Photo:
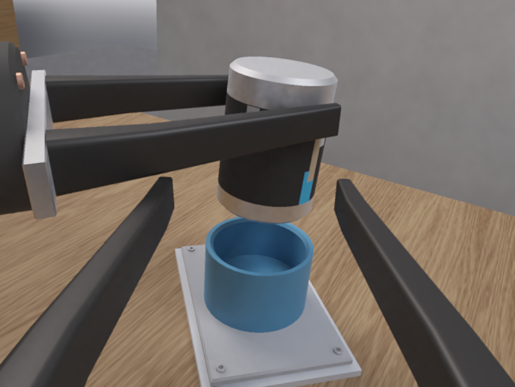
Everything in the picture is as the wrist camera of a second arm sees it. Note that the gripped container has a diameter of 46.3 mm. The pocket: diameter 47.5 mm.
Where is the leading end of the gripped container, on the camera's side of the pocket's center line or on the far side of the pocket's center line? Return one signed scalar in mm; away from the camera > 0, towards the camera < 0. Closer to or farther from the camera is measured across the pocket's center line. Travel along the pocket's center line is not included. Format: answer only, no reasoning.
0
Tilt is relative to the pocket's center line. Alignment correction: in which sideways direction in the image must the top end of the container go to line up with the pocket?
Left
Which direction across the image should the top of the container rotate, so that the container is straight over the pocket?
Left
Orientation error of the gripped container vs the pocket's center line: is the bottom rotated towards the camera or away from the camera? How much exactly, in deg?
1° towards
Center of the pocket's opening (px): (259, 242)
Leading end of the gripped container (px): (263, 202)
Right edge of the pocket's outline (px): (306, 247)
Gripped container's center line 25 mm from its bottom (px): (271, 153)
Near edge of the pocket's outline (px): (257, 270)
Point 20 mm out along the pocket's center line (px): (263, 208)
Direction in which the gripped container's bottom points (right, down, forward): [-0.12, 0.89, 0.43]
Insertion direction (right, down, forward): [-0.07, 0.89, 0.45]
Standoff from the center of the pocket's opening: 23 mm
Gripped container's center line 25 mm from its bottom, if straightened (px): (268, 154)
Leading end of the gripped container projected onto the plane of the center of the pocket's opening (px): (259, 242)
